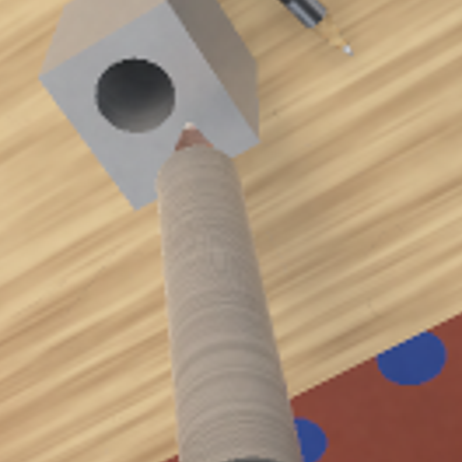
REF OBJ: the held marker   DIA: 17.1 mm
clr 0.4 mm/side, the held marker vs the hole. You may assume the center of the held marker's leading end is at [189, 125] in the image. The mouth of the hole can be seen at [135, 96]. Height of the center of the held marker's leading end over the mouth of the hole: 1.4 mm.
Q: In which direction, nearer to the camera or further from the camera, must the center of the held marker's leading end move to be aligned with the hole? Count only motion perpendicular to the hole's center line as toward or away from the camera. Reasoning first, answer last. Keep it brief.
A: Leading end at [189, 125], hole at [135, 96]
Gap along the axis ≈ 1.4 mm
Pushed straight in, it lands at [189, 122]
Its miss has a component of 18.9 px further from the camera
Scale that way ≈ 4.12 px/mm
Offset = 18.9 / 4.12 = 4.6 mm
Answer: Nearer
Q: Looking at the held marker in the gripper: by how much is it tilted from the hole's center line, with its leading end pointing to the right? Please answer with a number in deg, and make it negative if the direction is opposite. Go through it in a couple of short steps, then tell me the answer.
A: Leading end at [189, 125]
50 mm back along its center line: [205, 234]
If it were straight, that would be at [180, 236]
The difference has a component of 24.7 px to the right
At about 5.34 px/mm, that's 24.7 / 5.34 = 4.6 mm
Its tail end leans asin(4.6 / 50) = 5° that way, so its leading end points to the left
Answer: -5
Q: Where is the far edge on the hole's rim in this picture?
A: [131, 132]
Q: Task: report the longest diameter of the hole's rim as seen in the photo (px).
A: 80
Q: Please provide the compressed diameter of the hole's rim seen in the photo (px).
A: 74
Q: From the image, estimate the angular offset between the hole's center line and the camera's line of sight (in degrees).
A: 23
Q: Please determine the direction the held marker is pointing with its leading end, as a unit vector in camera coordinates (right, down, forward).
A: [-0.06, -0.49, 0.87]
